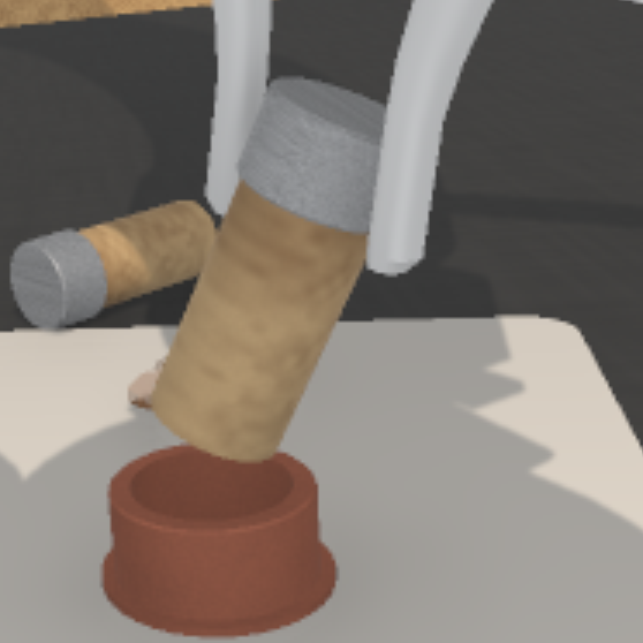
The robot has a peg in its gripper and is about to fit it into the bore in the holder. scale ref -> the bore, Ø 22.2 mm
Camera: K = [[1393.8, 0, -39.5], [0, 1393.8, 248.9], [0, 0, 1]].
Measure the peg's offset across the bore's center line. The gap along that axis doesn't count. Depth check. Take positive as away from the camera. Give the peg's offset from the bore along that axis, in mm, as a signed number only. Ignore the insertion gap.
-3.4
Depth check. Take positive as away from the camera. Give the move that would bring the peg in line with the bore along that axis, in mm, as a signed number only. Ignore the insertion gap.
+3.4
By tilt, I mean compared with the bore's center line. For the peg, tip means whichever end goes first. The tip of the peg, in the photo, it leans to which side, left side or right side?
left
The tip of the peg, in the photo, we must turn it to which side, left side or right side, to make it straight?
right
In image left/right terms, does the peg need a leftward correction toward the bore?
Yes
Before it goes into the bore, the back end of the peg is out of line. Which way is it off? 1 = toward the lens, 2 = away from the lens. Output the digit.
1
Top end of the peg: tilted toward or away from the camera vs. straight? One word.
toward
